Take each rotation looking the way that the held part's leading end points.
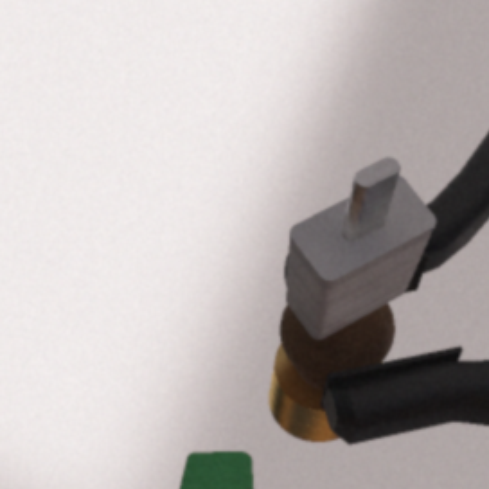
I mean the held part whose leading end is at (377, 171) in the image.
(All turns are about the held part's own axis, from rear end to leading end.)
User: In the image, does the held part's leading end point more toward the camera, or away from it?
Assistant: Toward

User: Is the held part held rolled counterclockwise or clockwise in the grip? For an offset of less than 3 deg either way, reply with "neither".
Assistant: Clockwise
